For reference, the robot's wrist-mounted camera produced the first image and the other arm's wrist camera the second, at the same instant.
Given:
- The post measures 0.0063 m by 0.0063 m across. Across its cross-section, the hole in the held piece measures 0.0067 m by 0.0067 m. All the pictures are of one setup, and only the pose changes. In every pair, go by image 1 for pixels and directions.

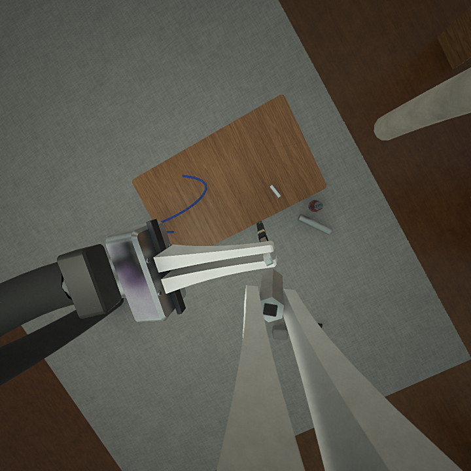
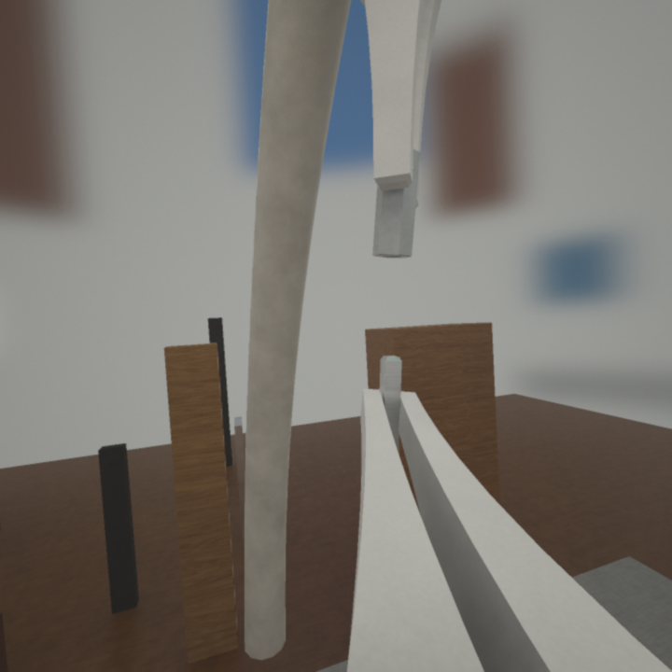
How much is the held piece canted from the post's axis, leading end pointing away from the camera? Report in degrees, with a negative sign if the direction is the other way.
-2
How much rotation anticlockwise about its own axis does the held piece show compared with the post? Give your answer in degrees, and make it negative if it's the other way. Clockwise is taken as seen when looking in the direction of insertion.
-31
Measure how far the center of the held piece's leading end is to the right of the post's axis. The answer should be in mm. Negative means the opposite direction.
-0.8
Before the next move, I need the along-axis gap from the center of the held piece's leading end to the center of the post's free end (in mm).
37.1

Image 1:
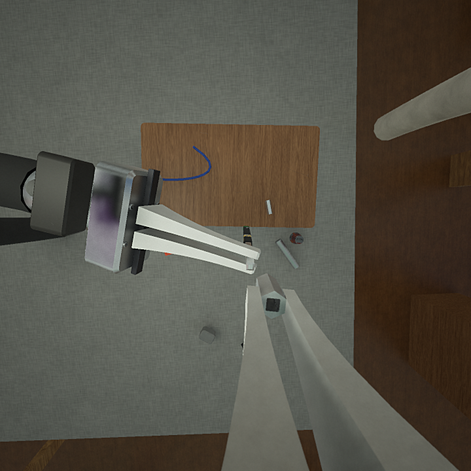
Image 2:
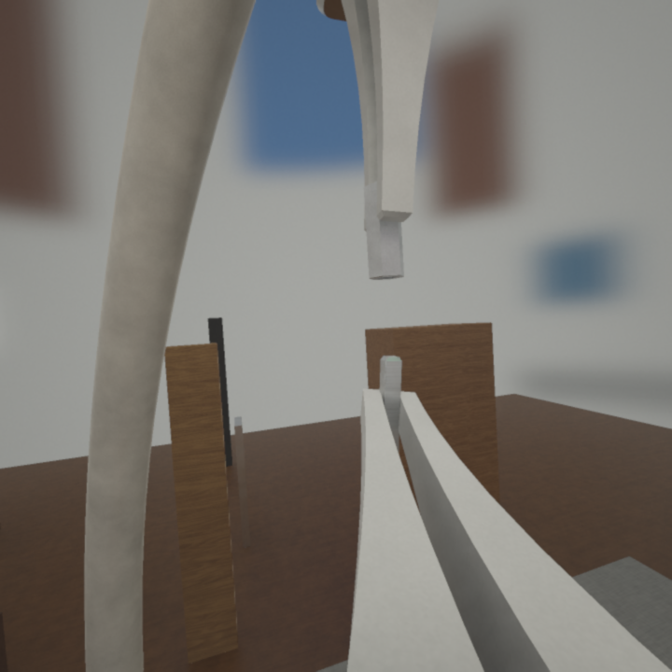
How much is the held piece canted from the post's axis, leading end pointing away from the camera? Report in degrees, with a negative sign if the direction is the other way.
6
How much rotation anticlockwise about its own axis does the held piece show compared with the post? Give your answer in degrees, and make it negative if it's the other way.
-3
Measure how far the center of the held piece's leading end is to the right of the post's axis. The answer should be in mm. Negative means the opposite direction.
8.6
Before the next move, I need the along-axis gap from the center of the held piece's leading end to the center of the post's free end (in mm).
30.5

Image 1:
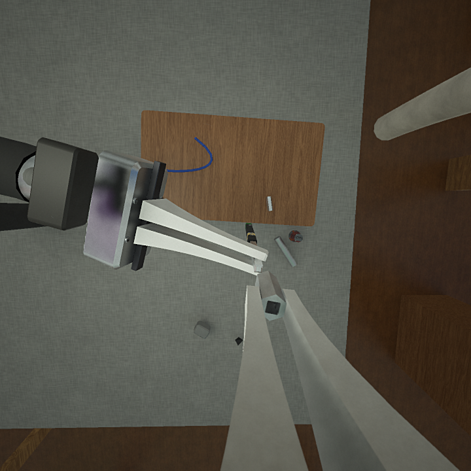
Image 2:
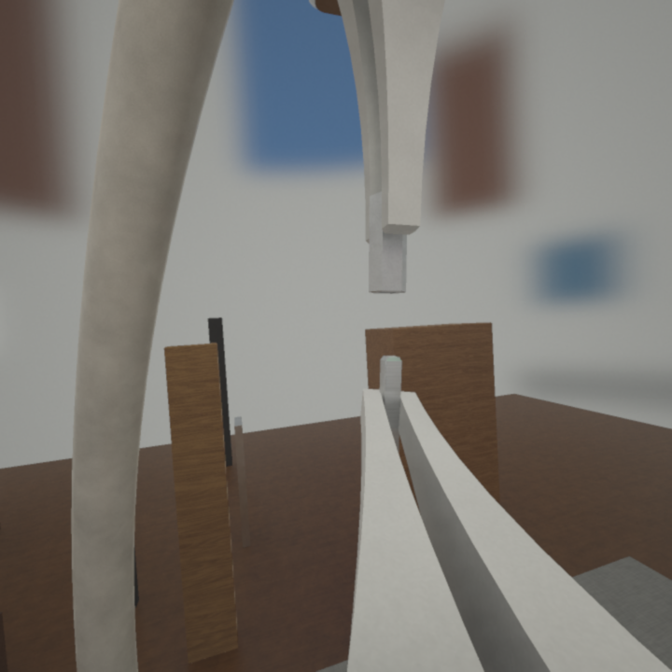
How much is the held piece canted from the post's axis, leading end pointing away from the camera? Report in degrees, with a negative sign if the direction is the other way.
2
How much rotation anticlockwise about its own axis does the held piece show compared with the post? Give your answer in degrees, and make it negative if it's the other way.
-6
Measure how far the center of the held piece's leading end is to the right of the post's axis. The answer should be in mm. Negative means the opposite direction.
2.8
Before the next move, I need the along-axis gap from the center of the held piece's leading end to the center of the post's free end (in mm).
24.0

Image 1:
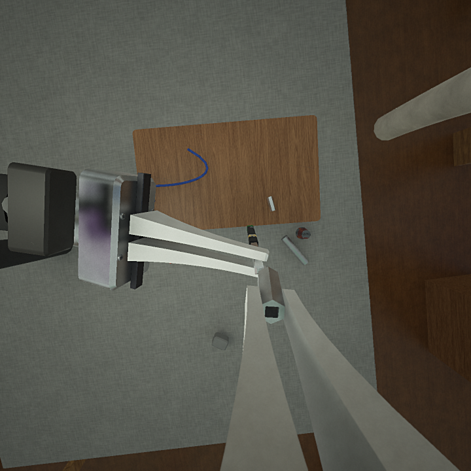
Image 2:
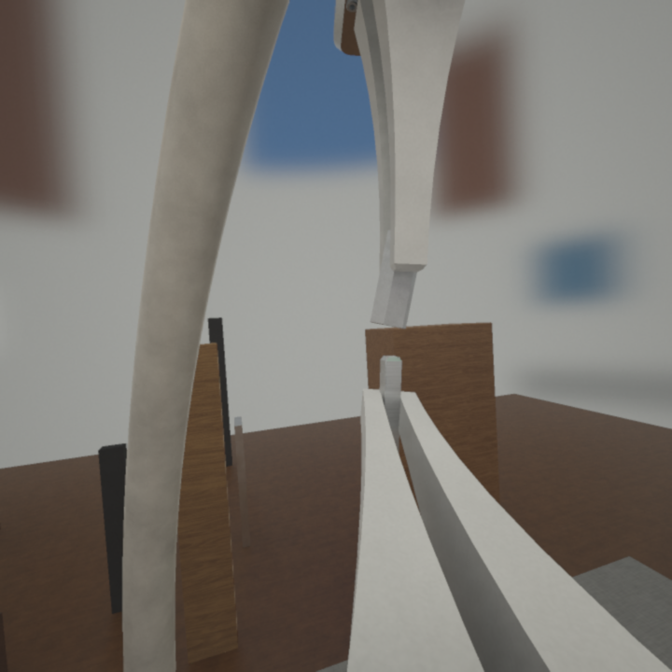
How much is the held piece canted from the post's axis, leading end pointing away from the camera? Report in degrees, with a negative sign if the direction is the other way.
-8
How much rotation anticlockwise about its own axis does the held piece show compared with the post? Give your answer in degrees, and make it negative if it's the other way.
-4
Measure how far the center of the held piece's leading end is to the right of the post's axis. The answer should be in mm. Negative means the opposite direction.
4.3
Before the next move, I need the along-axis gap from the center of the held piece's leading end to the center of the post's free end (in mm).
11.5

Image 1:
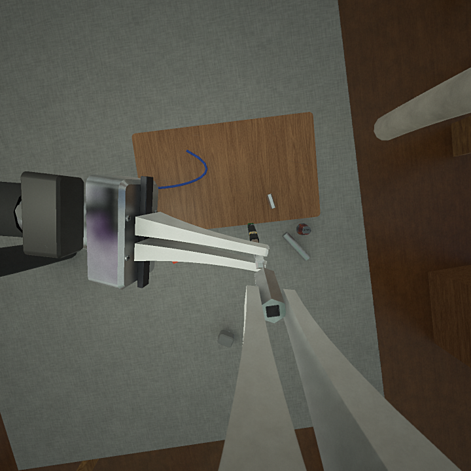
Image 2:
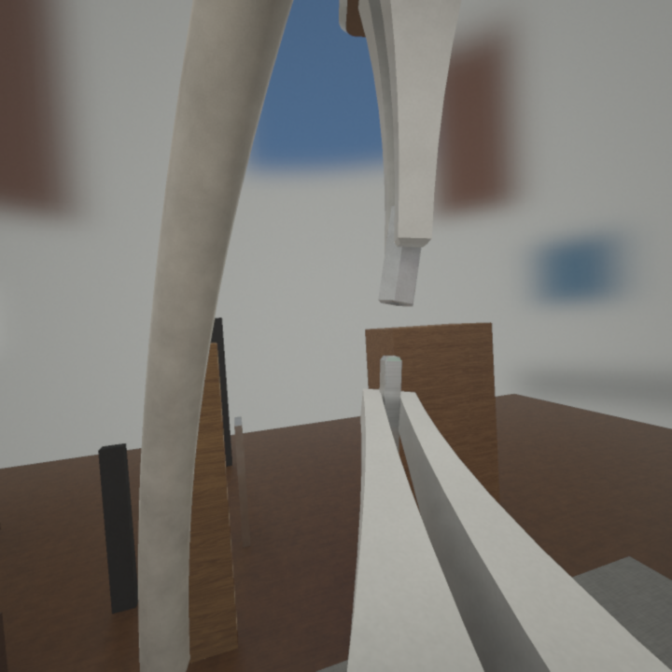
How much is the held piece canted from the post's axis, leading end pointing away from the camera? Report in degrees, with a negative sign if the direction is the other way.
-7
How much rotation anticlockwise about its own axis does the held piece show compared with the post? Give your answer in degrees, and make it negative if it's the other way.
4
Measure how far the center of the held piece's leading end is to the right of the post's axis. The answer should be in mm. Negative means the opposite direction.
0.7
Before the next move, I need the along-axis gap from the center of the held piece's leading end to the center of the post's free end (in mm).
19.8

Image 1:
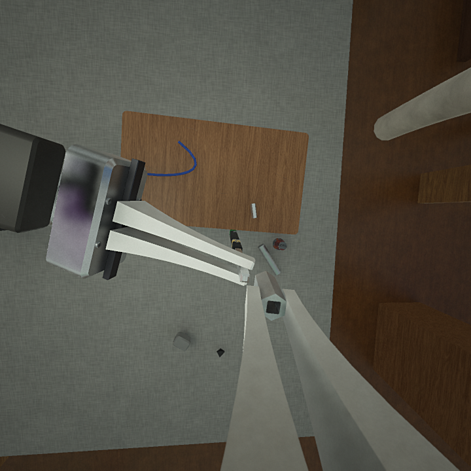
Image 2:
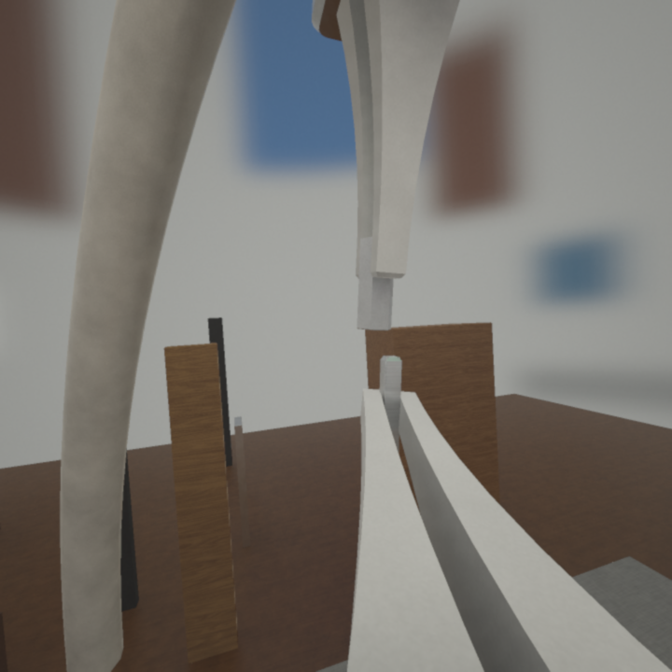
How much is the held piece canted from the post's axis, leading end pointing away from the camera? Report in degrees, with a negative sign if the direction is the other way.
1
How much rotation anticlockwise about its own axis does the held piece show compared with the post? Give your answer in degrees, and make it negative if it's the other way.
0
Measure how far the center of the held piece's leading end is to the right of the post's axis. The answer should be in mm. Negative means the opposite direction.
11.5
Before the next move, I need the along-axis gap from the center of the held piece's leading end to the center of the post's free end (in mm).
9.9
